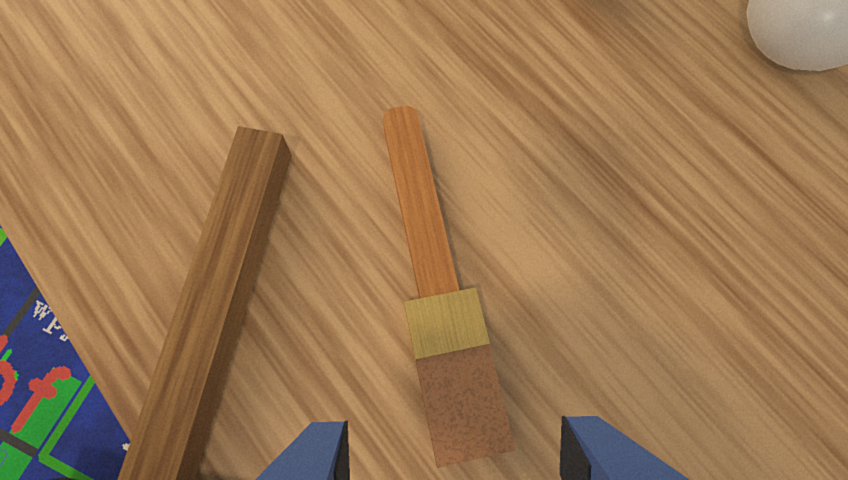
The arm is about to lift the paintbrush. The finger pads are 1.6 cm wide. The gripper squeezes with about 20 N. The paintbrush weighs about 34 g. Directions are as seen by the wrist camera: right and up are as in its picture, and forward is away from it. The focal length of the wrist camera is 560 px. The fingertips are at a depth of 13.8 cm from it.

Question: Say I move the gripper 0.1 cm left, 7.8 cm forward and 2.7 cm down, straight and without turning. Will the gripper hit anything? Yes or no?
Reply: No

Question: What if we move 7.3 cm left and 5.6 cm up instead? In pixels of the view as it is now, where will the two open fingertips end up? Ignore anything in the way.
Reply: [50, 219] and [263, 216]
